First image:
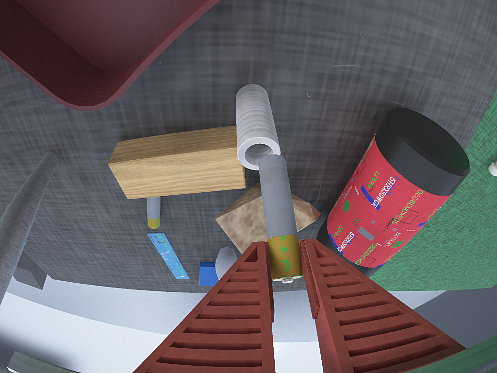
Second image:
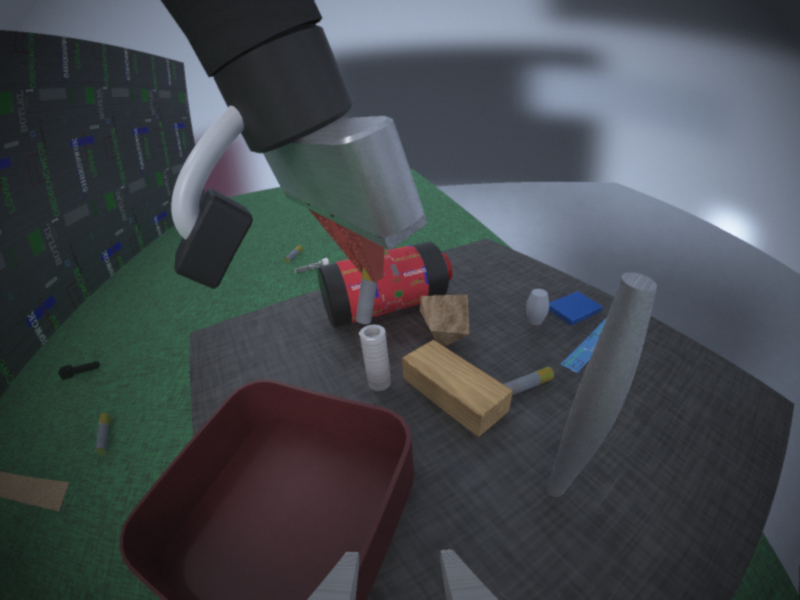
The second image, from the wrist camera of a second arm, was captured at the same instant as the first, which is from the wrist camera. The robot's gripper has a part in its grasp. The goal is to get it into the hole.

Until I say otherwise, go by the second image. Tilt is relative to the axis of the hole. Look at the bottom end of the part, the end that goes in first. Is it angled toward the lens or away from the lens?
toward
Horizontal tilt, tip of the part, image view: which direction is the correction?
Right
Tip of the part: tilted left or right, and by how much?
Left by 15.6°
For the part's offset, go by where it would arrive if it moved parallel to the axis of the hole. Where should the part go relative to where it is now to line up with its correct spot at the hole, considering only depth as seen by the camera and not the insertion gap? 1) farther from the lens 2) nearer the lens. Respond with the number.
2
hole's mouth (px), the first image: (259, 155)
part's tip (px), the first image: (271, 161)
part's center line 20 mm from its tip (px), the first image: (278, 210)
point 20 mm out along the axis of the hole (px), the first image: (263, 190)
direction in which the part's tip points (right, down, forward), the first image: [-0.09, -0.90, 0.42]
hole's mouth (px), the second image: (372, 331)
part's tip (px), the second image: (363, 321)
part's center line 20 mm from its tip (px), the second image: (367, 293)
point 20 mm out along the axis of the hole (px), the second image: (368, 307)
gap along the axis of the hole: 8.2 mm
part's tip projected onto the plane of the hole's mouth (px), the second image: (364, 330)
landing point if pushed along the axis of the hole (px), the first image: (269, 147)
